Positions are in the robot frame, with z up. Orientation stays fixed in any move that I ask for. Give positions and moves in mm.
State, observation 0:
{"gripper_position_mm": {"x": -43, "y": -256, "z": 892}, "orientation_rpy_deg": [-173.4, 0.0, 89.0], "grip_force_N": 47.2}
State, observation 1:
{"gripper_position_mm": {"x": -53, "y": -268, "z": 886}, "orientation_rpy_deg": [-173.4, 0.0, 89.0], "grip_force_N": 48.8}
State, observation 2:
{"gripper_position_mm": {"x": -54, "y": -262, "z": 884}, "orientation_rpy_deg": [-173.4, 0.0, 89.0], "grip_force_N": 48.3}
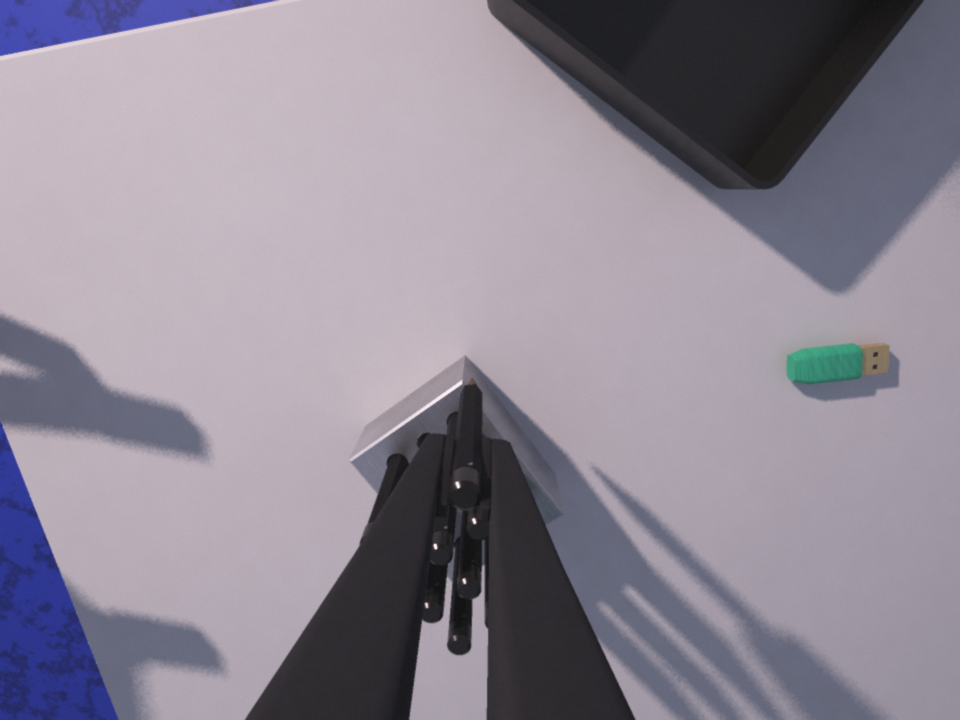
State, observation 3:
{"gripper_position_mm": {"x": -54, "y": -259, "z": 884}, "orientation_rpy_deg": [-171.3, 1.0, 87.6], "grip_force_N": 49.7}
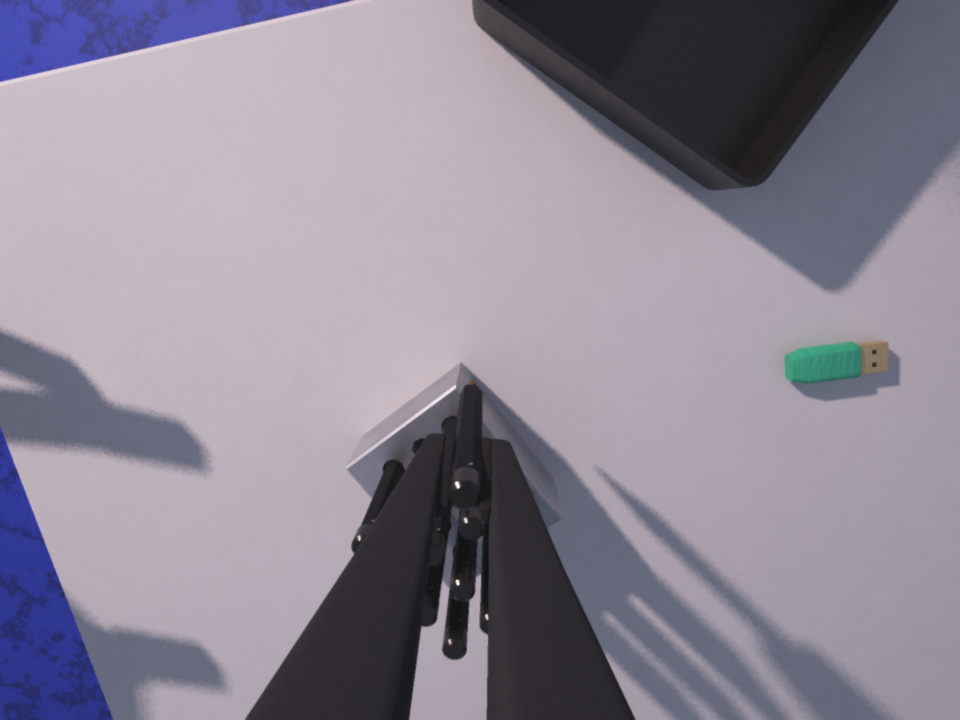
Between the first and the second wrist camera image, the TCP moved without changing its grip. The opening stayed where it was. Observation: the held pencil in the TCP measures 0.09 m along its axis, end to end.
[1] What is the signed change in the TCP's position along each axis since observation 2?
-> {"x": 0, "y": 3, "z": 0}
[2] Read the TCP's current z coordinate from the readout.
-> 884
